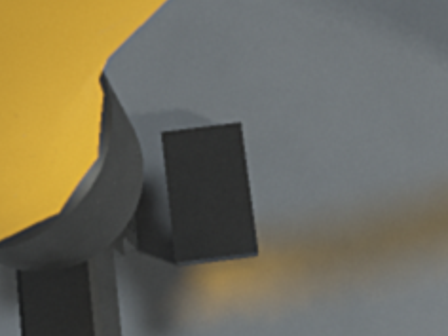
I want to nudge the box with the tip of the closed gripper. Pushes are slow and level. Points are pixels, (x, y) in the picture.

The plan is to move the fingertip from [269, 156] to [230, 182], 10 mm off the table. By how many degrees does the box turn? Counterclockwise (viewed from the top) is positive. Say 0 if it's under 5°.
0
